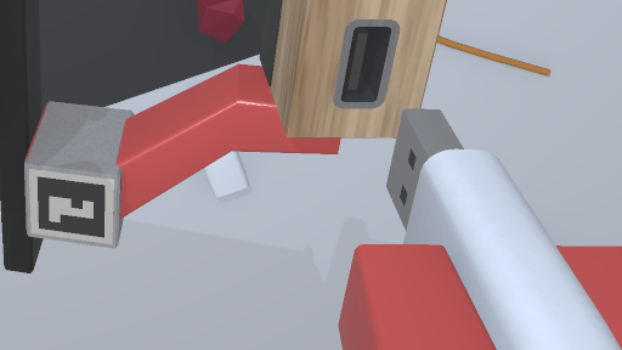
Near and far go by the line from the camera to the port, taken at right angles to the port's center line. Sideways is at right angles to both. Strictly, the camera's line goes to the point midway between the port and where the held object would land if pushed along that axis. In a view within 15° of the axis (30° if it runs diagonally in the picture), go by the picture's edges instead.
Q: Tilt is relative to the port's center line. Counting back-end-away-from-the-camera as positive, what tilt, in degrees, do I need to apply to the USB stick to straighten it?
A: 2 degrees

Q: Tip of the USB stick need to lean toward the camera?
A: Yes
